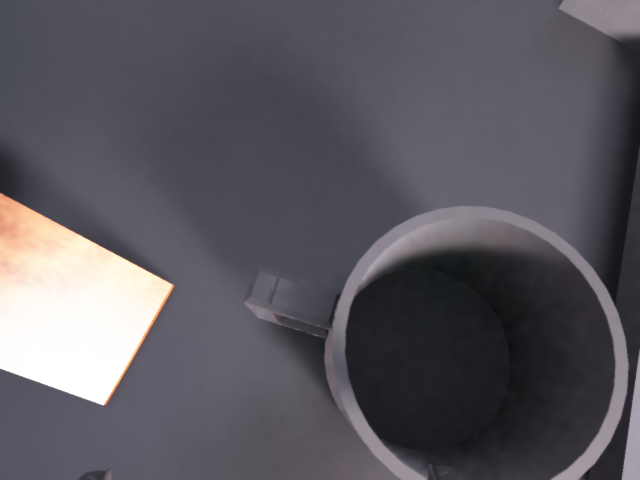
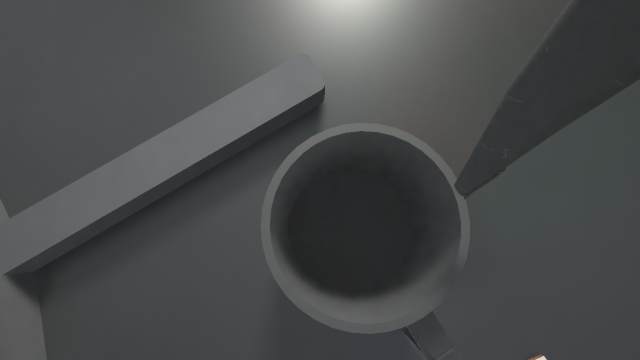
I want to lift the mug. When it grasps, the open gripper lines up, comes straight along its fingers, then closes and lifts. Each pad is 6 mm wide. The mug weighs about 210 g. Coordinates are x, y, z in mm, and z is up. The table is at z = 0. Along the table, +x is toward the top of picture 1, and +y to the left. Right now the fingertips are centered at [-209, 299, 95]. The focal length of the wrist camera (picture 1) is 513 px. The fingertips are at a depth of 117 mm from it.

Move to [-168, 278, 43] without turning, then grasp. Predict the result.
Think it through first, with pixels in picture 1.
Open fingertips: [241, 320] and [448, 318]
Their height above the table: 43 mm
Way in: clear.
The fingers overlap it by 45 mm from their tips.
Width at the pads: 8 mm
Once gripped, the pads press on it about 15° from head-on.
Weight: about 210 g
Center of mass: [422, 348]
The pads can hold that.
Answer: It's held firmly, and lifts cleanly.

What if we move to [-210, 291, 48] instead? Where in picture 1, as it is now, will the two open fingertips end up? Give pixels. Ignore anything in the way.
[192, 450] and [419, 447]

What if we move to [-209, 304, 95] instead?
[89, 478] and [405, 474]

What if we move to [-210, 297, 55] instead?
[166, 456] and [403, 453]

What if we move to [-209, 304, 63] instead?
[136, 456] and [386, 453]

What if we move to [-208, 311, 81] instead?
[83, 464] and [365, 460]

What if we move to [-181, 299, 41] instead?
[179, 358] and [389, 356]
